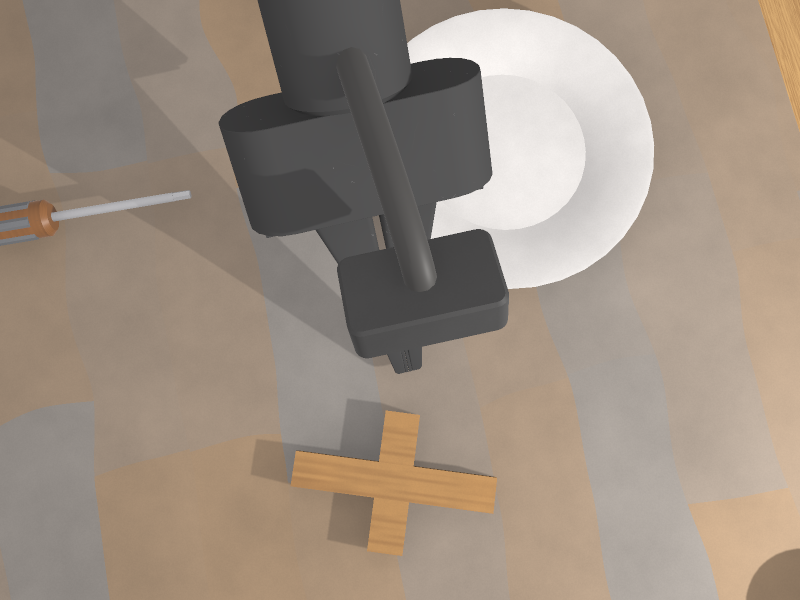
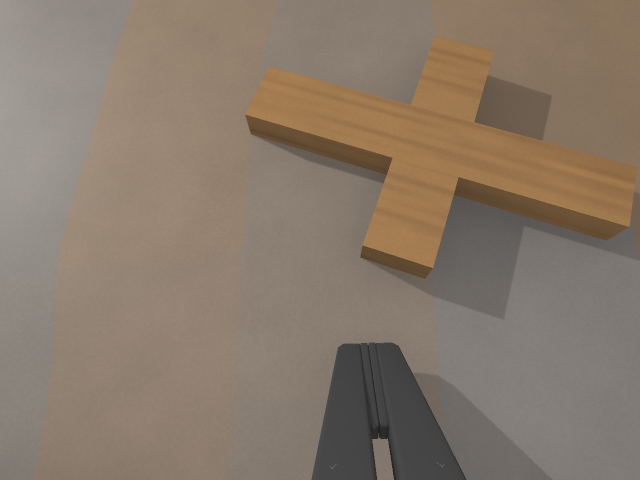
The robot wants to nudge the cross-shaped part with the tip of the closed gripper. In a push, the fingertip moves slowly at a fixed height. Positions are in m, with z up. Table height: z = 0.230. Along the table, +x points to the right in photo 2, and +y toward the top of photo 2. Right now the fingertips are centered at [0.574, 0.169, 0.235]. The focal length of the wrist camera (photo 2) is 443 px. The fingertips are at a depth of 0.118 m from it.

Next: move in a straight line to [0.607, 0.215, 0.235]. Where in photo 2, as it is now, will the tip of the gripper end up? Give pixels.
[473, 191]

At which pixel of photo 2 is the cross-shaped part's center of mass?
[430, 149]

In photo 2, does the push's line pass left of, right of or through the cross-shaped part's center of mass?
Right of it

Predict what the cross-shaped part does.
It slides, and turns counterclockwise by about 25° (seen from above).

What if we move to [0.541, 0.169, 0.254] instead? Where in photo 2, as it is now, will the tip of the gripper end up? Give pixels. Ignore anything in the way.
[227, 338]

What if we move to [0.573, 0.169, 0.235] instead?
[364, 348]
